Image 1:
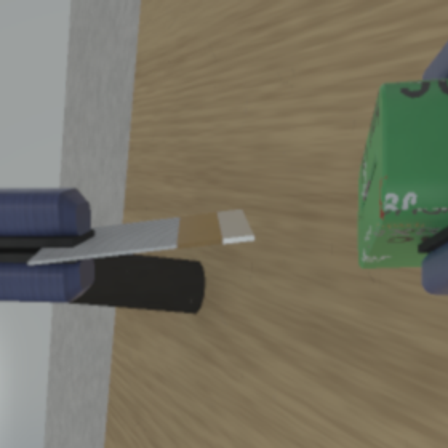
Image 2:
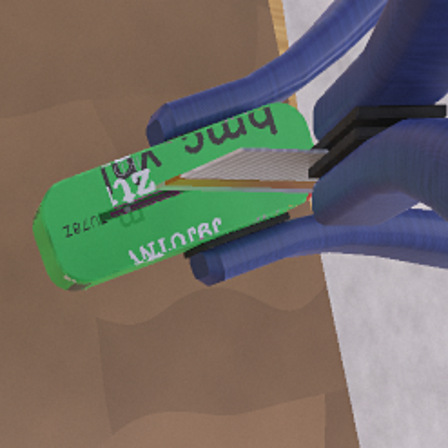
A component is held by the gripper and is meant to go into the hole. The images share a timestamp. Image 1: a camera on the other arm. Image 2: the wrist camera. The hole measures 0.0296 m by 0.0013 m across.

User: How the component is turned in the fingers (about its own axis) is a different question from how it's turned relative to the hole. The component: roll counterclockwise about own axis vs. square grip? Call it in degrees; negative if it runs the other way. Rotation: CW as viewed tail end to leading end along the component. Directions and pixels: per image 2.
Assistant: +1
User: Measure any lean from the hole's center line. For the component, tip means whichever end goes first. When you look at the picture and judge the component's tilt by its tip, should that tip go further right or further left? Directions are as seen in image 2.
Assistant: The tip should go further right.
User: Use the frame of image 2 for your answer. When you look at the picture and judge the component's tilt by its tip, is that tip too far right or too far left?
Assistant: The tip is too far left.
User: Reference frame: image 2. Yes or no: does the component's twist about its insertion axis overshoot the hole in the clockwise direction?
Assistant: Yes
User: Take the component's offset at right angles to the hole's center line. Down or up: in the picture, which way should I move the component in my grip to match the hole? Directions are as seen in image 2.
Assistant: up
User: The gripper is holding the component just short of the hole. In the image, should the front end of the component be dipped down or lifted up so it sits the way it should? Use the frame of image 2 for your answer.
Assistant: down
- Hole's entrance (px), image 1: (368, 185)
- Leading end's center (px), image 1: (247, 223)
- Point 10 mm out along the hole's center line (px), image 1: (298, 189)
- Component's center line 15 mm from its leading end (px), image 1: (144, 234)
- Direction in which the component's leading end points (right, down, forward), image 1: [0.99, -0.10, -0.08]
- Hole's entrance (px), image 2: (183, 187)
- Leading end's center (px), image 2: (249, 189)
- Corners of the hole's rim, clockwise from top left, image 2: (98, 214), (266, 152), (268, 160), (101, 222)
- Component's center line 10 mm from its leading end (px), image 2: (280, 179)
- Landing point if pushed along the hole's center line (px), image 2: (216, 211)
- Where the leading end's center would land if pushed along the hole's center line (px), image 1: (370, 217)
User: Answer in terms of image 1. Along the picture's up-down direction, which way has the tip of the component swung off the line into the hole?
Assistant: Upward
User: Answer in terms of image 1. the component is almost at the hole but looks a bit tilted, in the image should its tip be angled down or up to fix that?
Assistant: its tip should be angled down.
